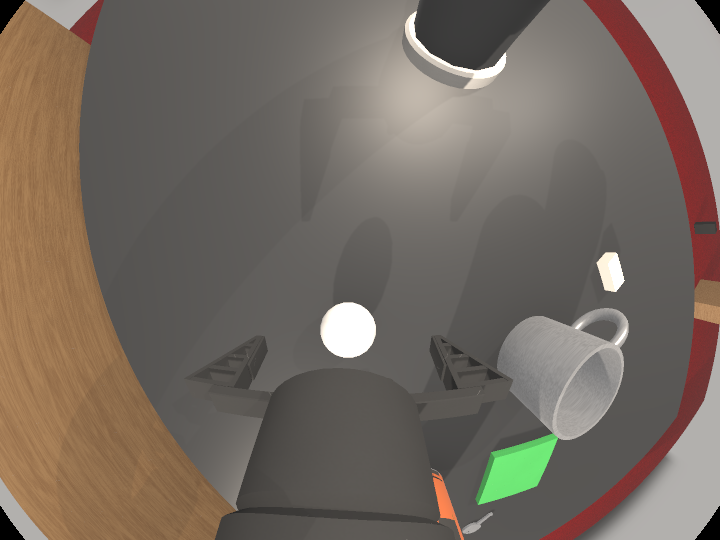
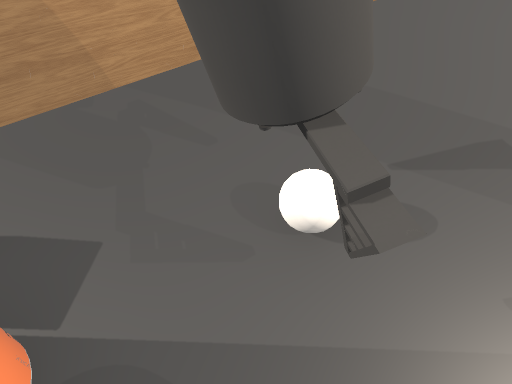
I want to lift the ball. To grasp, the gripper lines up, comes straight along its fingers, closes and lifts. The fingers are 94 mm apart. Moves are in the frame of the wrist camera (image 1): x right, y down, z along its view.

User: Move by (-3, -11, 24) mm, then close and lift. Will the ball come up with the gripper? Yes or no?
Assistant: Yes
